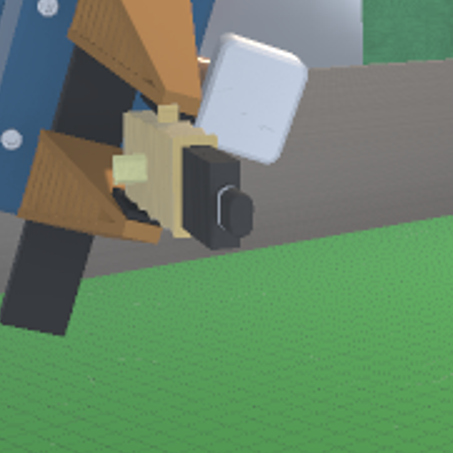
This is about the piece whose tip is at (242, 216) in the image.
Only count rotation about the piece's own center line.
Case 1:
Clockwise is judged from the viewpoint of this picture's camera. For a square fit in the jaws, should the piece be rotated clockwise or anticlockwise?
Clockwise
